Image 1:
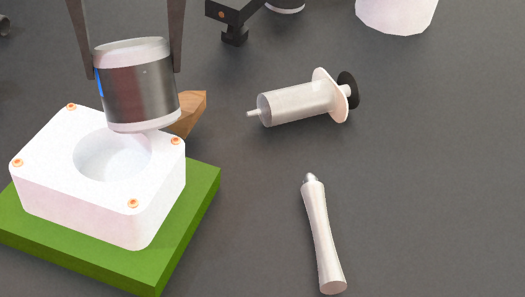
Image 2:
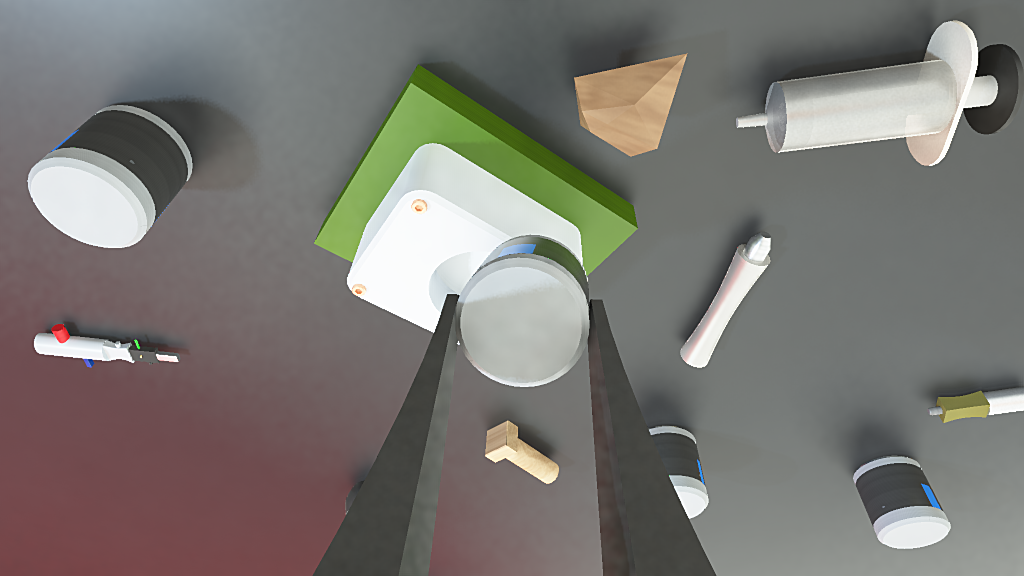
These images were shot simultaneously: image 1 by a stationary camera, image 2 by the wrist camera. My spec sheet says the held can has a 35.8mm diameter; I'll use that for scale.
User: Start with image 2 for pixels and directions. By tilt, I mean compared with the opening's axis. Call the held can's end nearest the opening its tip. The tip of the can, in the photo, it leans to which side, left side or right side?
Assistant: right

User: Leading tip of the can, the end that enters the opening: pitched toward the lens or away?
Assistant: Away

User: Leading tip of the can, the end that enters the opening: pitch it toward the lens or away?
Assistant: Toward the lens

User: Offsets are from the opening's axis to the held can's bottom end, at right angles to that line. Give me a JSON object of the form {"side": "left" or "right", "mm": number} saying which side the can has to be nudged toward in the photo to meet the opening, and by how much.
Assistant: {"side": "left", "mm": 16.8}

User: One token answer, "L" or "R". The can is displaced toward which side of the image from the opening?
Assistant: R

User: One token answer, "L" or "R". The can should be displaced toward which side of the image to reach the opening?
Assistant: L

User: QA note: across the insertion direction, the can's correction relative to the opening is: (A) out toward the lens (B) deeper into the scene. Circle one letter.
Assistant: B

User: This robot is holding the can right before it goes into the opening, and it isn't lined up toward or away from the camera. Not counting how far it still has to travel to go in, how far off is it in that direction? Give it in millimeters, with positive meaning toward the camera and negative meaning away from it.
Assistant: +10.7 mm

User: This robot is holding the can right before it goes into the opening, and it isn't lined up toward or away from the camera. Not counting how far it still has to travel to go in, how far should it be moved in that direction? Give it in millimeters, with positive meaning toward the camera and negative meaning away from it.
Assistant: -10.7 mm
